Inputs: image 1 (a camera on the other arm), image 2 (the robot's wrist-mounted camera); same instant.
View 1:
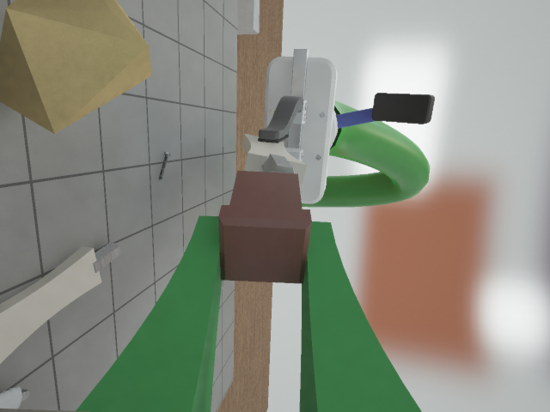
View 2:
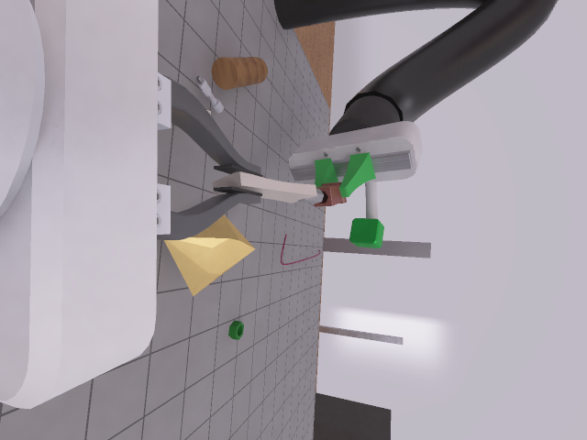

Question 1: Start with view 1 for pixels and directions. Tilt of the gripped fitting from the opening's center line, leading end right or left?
right
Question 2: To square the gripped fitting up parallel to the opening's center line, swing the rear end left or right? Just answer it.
right
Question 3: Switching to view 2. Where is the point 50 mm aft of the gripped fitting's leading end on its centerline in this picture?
(275, 190)
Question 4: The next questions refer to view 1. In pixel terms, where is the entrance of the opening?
(266, 195)
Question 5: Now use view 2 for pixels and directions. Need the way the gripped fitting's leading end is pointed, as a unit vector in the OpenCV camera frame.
[0.63, 0.02, 0.78]
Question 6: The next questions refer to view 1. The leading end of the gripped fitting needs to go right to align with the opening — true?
no
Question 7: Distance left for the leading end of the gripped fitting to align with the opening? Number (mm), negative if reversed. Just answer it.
5
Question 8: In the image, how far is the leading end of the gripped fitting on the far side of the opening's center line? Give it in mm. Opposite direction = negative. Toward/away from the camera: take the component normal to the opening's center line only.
3
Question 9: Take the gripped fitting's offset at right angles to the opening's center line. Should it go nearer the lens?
Yes
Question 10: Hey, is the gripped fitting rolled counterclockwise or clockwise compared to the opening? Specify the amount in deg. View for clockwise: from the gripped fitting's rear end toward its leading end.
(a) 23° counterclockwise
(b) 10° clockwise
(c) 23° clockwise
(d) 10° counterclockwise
d
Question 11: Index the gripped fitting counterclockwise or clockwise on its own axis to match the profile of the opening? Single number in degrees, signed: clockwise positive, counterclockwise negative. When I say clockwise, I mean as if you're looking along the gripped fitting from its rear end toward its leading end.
10
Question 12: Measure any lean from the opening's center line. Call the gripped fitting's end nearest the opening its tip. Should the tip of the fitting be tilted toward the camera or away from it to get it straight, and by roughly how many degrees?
Away from the camera, 13°
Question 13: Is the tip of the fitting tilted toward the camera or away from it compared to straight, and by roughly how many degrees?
Toward the camera, 13°
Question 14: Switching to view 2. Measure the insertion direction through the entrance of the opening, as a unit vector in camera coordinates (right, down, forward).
[0.53, -0.22, 0.82]
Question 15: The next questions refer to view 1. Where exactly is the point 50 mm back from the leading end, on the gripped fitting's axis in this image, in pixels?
(268, 155)
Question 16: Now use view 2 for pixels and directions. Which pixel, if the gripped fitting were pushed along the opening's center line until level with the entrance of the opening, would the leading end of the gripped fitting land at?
(326, 193)
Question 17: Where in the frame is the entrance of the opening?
(322, 197)
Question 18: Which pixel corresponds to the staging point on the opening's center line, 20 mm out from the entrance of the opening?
(310, 201)
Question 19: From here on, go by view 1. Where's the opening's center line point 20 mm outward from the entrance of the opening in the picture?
(268, 167)
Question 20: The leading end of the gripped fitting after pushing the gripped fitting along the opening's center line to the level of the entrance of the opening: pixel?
(282, 204)
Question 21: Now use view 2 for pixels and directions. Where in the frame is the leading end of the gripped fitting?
(318, 196)
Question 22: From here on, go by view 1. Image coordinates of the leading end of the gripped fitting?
(281, 180)
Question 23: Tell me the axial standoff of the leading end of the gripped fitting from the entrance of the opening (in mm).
16 mm
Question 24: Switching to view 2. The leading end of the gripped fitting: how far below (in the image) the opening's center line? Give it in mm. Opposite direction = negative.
-2
